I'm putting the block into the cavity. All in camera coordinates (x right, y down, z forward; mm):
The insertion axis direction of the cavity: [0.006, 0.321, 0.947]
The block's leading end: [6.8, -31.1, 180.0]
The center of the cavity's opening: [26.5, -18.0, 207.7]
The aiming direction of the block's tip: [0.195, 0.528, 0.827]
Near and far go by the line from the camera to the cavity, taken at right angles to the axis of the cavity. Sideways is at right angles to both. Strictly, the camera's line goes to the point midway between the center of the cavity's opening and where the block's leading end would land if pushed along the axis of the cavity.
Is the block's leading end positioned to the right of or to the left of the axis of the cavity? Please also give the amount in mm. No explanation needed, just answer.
19.9 mm left

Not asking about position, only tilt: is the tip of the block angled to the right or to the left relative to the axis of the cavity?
Right

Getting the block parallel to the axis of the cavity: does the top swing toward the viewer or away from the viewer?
Toward
